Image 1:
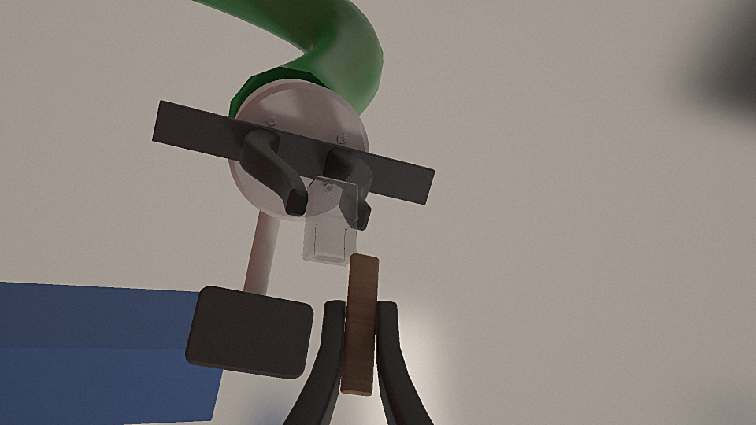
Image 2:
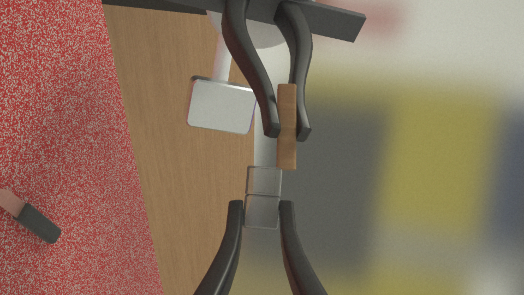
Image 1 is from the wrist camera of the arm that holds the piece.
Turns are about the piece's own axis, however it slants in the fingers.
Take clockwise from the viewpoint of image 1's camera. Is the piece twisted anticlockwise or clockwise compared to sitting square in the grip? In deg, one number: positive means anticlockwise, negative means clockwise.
-18
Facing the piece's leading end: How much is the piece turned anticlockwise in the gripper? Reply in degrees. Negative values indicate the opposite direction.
18
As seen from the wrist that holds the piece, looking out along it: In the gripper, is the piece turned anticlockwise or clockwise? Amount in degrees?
clockwise, 18°
